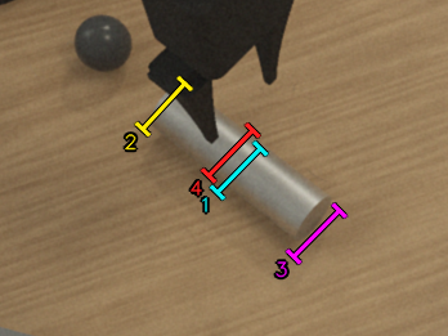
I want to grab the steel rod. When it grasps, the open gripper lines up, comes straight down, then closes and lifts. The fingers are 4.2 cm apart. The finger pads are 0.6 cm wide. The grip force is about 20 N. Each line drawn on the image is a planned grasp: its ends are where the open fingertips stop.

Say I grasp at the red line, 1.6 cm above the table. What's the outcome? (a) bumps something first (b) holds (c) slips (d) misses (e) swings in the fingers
b
